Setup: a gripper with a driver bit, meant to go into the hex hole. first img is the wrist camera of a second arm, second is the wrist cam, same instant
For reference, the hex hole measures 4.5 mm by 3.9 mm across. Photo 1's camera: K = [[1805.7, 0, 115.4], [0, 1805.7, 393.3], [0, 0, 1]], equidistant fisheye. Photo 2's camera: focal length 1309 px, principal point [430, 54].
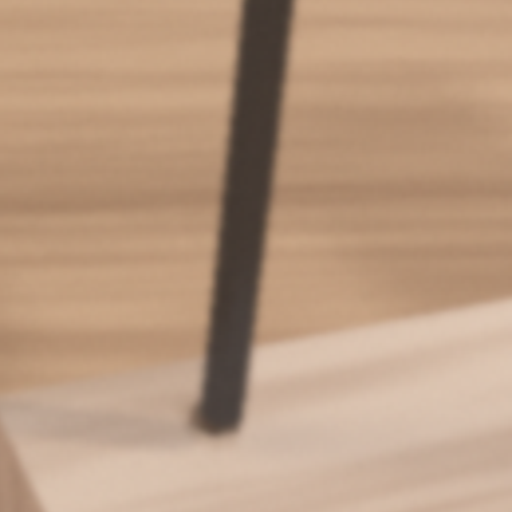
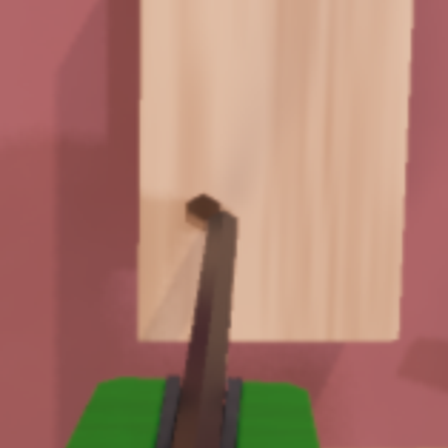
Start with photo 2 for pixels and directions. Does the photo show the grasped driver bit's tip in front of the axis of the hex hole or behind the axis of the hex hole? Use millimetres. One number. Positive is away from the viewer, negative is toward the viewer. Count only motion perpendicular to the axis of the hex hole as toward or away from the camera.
0
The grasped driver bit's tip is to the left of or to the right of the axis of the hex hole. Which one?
Right
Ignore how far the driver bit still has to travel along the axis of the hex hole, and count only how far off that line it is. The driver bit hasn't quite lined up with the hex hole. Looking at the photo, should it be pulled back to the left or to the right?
It should be pulled back to the left.
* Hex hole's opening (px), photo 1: [215, 418]
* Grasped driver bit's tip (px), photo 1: [221, 413]
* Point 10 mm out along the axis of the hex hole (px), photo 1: [228, 309]
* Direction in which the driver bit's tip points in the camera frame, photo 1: [-0.05, 0.77, 0.63]
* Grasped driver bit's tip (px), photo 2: [223, 225]
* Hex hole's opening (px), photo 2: [203, 212]
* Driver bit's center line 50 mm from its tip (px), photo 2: [200, 421]
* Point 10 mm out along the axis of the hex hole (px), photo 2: [198, 238]
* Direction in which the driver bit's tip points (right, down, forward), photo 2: [-0.12, -0.16, 0.98]
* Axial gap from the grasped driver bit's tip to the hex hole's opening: 3 mm
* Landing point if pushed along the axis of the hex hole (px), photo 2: [224, 218]
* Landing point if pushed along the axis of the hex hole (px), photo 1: [218, 440]
